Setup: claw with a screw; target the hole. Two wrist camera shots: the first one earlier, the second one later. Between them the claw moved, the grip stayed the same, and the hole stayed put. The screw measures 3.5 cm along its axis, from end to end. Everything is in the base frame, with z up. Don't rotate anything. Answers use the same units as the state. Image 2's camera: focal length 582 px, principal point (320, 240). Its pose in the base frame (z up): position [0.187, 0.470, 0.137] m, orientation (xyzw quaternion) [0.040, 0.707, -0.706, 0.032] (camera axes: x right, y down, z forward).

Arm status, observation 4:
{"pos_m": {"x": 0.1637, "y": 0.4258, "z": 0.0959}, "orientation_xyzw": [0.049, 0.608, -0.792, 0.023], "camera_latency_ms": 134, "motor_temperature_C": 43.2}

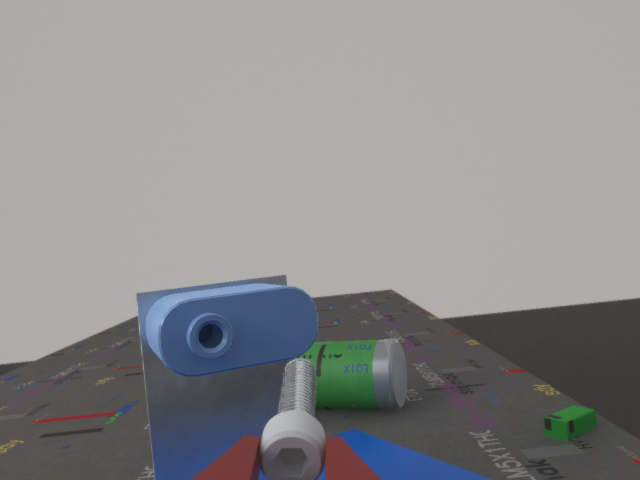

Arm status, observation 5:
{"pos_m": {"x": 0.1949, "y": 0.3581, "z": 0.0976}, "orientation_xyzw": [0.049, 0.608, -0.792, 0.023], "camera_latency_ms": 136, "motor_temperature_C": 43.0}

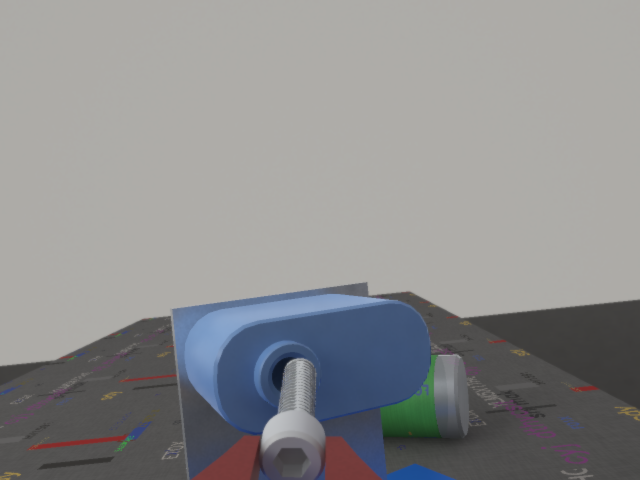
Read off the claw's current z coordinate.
0.0976 m

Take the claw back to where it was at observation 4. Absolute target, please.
{"x": 0.1637, "y": 0.4258, "z": 0.0959}
